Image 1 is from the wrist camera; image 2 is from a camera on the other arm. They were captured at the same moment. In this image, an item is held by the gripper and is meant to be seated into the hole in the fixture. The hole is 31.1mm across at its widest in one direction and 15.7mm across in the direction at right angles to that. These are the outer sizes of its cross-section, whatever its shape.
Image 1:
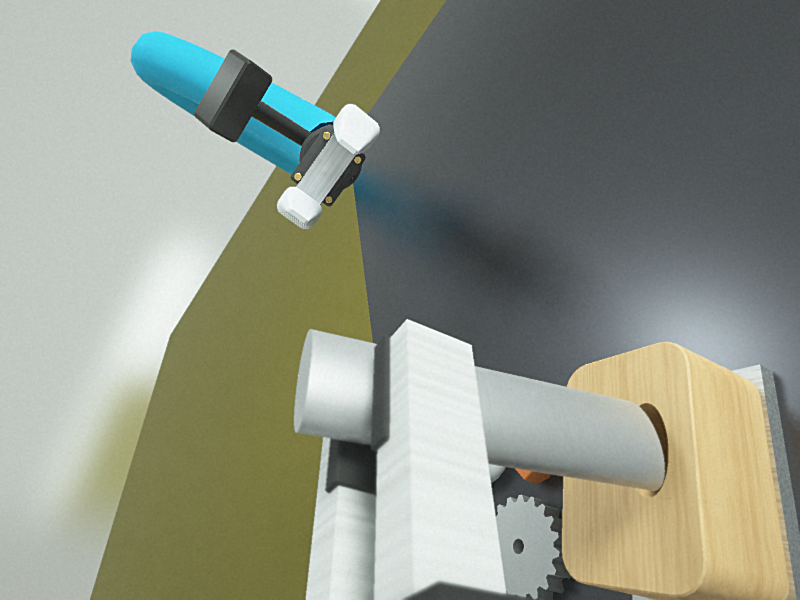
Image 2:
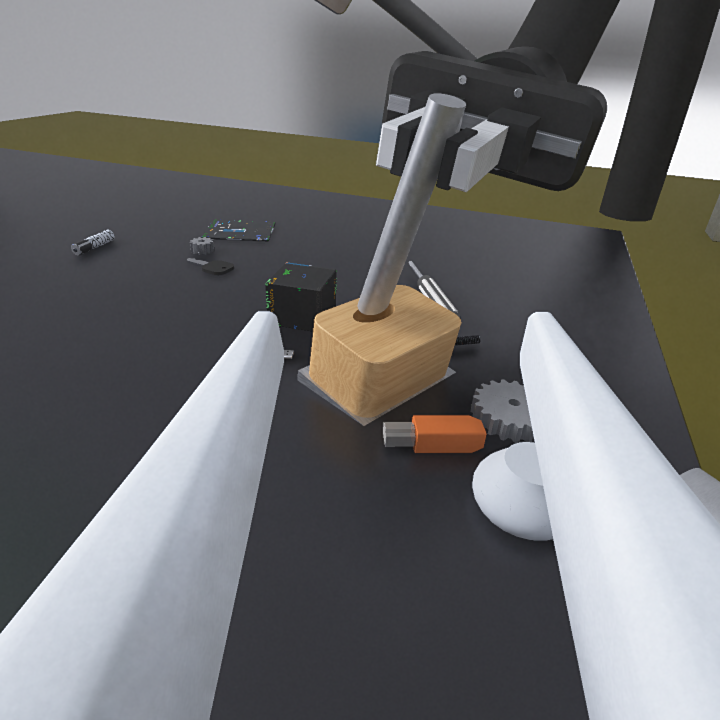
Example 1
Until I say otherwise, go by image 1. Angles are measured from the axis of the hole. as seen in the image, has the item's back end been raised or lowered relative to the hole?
it's been lowered.
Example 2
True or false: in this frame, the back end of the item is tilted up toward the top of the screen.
False
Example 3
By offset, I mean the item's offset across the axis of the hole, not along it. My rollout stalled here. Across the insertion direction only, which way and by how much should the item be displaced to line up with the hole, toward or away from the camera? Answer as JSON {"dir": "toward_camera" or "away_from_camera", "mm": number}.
{"dir": "away_from_camera", "mm": 1.4}
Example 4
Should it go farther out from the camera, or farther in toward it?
Farther out from the camera, 1.4 mm.
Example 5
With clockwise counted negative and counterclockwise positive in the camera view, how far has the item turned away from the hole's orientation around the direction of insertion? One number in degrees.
+20°
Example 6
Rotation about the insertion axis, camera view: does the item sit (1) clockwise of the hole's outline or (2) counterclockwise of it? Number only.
2
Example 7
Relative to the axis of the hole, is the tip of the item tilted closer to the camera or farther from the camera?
closer
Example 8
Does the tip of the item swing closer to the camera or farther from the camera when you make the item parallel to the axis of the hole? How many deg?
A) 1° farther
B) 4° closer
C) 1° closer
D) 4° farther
D
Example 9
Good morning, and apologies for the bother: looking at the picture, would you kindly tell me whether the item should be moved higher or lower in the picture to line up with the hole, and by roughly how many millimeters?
Lower, by 0.6 mm
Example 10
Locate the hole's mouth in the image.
(646,448)
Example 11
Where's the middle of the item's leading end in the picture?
(638,443)
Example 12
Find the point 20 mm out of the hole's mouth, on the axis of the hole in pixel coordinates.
(602,432)
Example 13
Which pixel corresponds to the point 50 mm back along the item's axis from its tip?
(504,417)
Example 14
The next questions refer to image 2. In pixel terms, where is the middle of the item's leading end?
(374,302)
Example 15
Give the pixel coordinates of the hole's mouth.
(374,312)
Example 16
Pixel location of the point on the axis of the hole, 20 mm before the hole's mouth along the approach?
(380,281)
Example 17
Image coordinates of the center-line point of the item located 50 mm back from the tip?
(403,223)
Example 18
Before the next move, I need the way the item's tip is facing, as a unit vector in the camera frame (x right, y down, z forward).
[-0.28, 0.75, 0.60]
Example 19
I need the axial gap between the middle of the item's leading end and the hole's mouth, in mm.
5.6 mm
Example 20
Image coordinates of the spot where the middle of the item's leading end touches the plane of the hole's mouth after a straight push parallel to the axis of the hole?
(372,311)
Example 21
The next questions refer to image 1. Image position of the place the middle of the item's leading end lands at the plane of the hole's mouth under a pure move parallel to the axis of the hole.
(650,447)
